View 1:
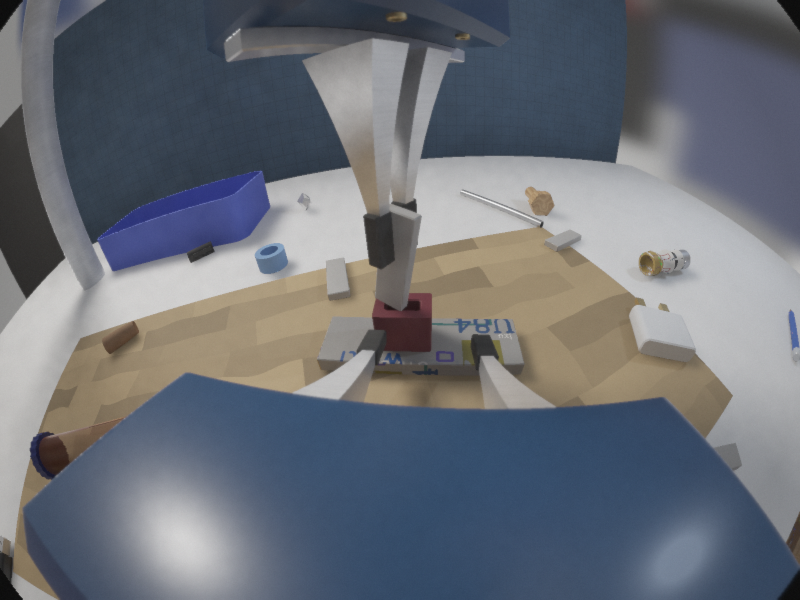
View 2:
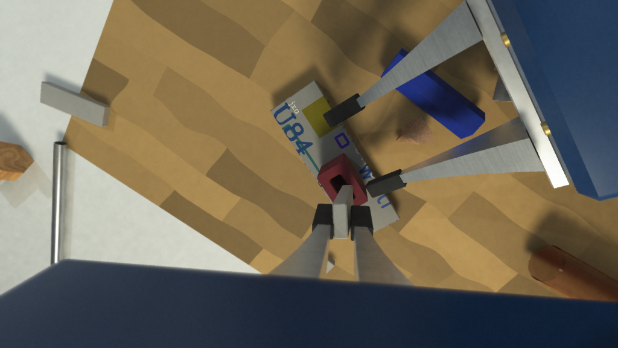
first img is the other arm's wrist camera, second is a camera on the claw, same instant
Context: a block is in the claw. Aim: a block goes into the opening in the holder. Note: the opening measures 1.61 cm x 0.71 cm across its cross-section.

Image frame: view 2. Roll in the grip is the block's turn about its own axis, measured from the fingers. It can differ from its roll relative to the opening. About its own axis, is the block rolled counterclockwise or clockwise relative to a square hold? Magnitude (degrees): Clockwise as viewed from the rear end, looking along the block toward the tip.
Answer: 4.7 degrees counterclockwise
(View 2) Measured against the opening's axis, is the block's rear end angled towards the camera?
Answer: Yes
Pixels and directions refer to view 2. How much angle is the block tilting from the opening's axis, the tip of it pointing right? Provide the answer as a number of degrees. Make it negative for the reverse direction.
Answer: 3.9
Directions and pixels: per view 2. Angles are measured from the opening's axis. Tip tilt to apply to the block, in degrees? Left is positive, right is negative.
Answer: +3.9°
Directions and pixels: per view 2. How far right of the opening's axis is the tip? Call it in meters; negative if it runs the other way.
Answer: 0.0032
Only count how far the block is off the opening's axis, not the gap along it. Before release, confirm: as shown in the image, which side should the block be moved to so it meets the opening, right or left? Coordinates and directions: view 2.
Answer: Left
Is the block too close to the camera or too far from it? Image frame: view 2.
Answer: Too far
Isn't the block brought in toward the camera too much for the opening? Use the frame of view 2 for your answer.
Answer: No
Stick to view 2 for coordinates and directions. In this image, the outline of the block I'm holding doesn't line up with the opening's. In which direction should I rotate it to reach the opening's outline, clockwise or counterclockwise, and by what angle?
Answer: Counterclockwise, 28.6°.
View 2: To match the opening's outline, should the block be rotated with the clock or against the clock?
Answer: against
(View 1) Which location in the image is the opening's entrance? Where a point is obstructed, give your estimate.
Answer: (402, 304)
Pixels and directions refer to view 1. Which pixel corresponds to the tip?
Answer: (390, 301)
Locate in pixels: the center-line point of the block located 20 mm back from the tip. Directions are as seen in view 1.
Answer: (395, 266)
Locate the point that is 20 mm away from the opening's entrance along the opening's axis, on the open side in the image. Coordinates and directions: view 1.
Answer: (400, 268)
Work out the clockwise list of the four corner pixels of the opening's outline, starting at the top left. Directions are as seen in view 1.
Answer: (386, 299), (420, 299), (420, 309), (384, 309)
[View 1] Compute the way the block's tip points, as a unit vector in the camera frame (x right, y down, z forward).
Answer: [-0.11, 0.75, 0.65]
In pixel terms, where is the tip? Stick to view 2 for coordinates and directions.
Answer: (347, 197)
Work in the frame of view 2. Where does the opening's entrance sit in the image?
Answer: (342, 188)
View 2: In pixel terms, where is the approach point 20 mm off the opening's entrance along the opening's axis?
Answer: (341, 202)
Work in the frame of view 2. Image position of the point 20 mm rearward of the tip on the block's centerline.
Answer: (345, 206)
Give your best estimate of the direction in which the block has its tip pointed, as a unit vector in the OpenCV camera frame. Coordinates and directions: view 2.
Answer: [0.18, -0.12, 0.98]
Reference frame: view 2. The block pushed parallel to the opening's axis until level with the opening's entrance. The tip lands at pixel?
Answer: (347, 196)
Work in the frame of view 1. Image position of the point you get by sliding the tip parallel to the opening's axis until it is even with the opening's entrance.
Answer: (391, 304)
